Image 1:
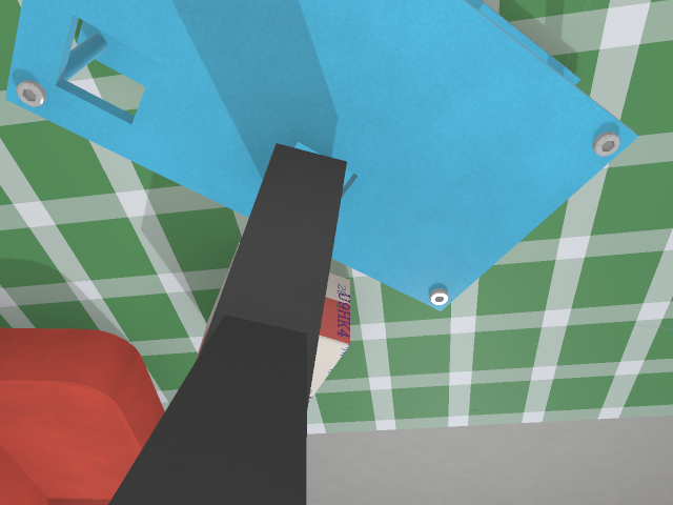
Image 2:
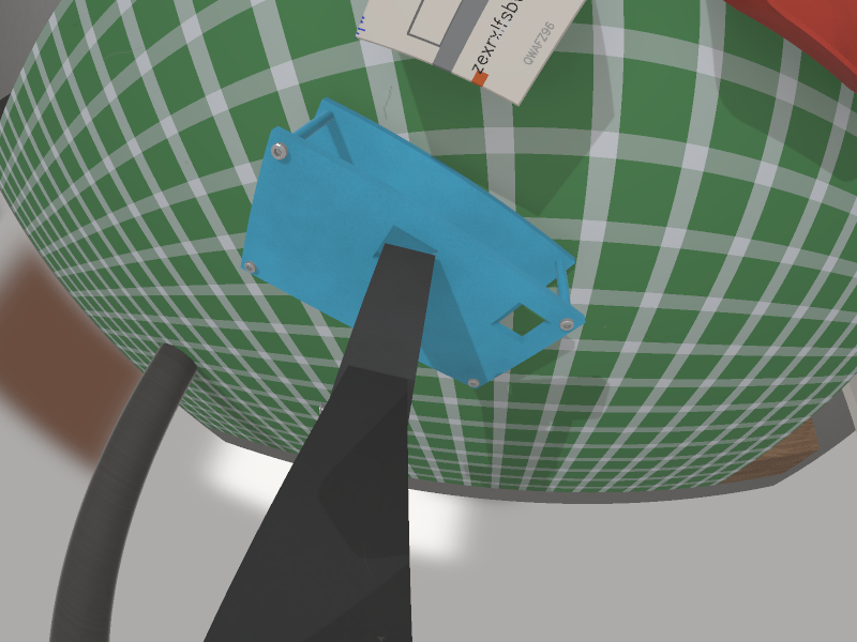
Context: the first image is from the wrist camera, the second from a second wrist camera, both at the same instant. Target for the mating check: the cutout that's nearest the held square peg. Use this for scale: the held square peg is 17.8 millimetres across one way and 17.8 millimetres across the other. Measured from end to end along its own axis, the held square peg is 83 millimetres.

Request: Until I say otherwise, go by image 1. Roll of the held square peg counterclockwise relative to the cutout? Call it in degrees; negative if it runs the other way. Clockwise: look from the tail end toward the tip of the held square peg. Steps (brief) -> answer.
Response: Across its tip, its midline runs from (276,170) to (335,185)
Matched to the cutout, that would run from (279,163) to (331,192)
So it's rolled about 19° counterclockwise
=> +19

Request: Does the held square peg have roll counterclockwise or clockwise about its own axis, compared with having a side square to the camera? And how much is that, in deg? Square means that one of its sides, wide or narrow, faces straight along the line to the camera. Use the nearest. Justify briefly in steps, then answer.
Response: Across its tip, its midline runs from (276,170) to (335,185)
Square to the camera, that would run from (276,170) to (334,186)
So it's rolled about 1° counterclockwise
=> 1° counterclockwise

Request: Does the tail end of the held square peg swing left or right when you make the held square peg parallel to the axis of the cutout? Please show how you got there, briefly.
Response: Tip at (306,178)
30 mm back along its center line: (284,260)
If it were straight, that would be at (296,252)
The difference has a component of 10.2 px left
At about 4.71 px/mm, that's 10.2 / 4.71 = 2.2 mm
Its tail end leans asin(2.2 / 30) = 4° that way, so its tip points right
=> Right

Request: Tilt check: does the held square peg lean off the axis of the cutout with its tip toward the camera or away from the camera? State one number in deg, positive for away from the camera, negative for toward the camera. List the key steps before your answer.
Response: If it were straight, the held square peg would be seen about 31° from end-on
It's seen about 37° from end-on
Its tail end leans 37 - 31 = 6° away from the camera, so its tip points toward the camera
=> -6

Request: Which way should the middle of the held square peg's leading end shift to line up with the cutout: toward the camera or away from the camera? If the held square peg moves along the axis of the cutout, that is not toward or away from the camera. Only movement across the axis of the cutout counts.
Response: Away

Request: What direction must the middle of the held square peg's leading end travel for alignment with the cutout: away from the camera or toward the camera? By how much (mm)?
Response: 3.5 mm away
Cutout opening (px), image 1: (311,184)
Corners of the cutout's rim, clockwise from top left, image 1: (298,141), (358,175), (322,222), (265,193)
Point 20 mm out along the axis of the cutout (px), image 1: (305,229)
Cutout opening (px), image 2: (404,254)
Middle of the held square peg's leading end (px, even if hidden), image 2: (405,267)
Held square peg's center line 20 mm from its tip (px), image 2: (396,304)
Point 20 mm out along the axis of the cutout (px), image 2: (389,292)
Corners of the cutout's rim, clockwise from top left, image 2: (393,224), (438,251), (413,280), (372,257)
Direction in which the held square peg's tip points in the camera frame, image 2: [0.11, -0.70, 0.71]
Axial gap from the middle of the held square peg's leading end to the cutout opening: 2.8 mm
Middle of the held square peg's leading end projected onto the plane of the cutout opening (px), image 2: (407,262)
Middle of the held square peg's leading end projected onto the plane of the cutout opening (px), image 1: (306,172)
